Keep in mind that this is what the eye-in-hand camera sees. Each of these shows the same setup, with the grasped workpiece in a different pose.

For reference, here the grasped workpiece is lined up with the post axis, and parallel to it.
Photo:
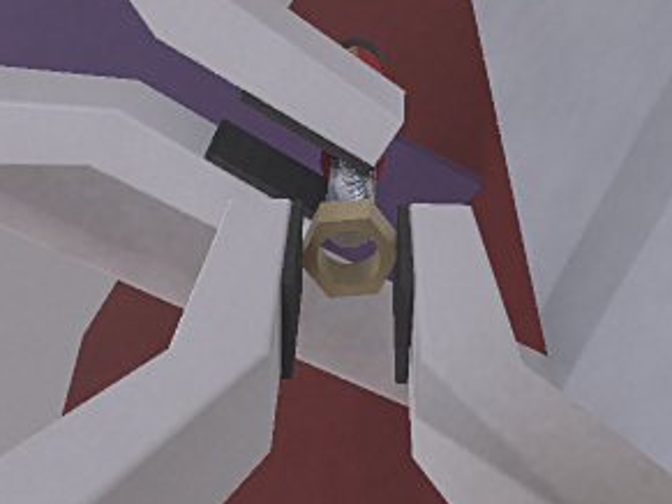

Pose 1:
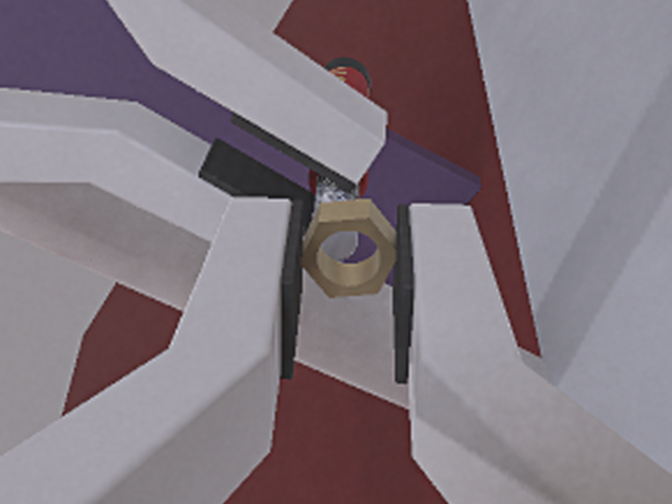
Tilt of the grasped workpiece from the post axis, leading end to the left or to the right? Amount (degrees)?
0°
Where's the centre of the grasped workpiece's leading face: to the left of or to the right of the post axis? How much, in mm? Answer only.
Right, 1.8 mm
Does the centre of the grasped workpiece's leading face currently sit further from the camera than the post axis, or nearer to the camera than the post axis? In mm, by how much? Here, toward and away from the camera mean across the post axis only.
Nearer, 5.4 mm
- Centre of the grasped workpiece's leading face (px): (349, 237)
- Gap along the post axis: 9.0 mm

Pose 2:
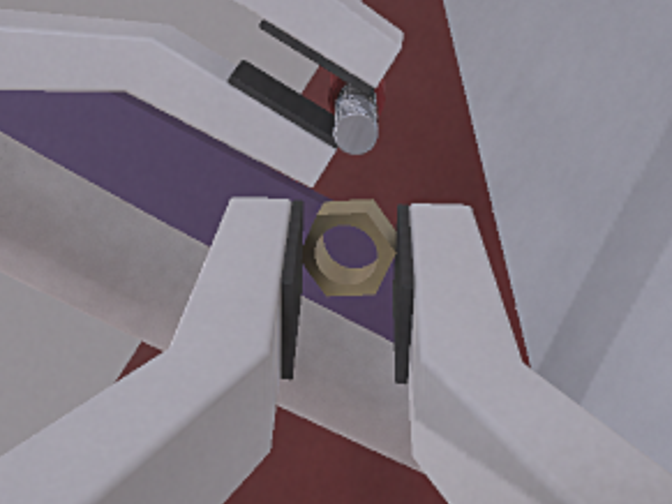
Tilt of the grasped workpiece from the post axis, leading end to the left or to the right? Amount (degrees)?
Right, 8°
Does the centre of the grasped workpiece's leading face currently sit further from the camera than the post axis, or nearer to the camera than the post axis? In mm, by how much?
Further, 5.6 mm
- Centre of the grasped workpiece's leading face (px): (353, 240)
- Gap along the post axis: 23.6 mm

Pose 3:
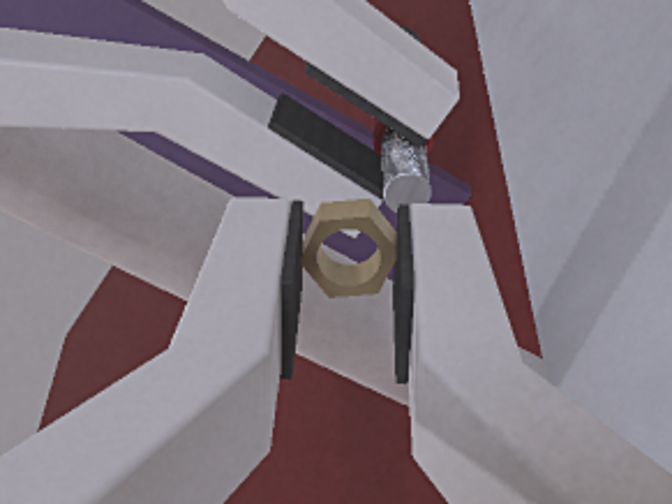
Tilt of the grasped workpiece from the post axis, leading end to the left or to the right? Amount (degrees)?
0°
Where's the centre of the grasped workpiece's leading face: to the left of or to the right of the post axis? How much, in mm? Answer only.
Left, 6.9 mm
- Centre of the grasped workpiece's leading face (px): (349, 237)
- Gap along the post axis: 11.2 mm

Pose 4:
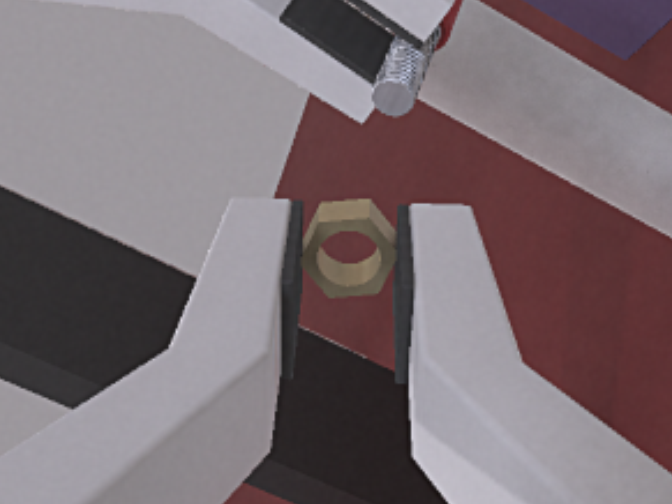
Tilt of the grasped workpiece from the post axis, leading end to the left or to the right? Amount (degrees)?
Left, 9°
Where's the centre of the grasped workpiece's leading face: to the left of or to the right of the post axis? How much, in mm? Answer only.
Right, 1.5 mm
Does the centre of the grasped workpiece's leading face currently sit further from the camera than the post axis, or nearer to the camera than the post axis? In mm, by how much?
Further, 0.6 mm
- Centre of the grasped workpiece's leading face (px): (349, 237)
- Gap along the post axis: 26.6 mm

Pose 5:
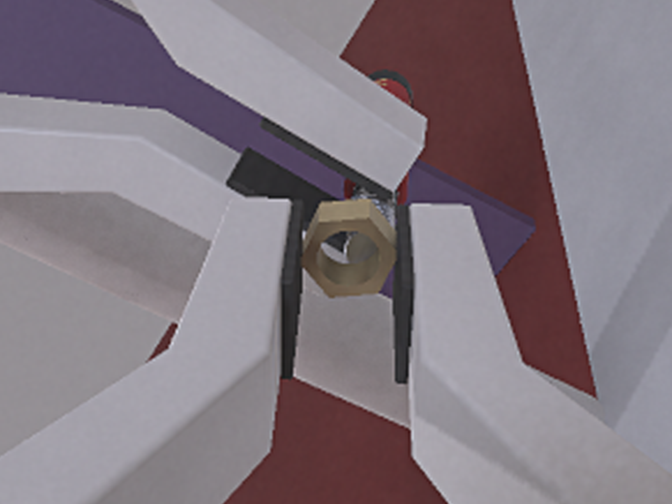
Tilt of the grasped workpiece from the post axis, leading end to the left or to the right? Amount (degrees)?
Left, 3°
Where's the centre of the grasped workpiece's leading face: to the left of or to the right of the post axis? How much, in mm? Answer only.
Left, 2.4 mm
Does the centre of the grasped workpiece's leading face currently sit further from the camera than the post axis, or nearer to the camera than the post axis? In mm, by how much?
Nearer, 2.2 mm
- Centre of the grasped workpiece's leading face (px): (349, 237)
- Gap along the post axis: 1.1 mm
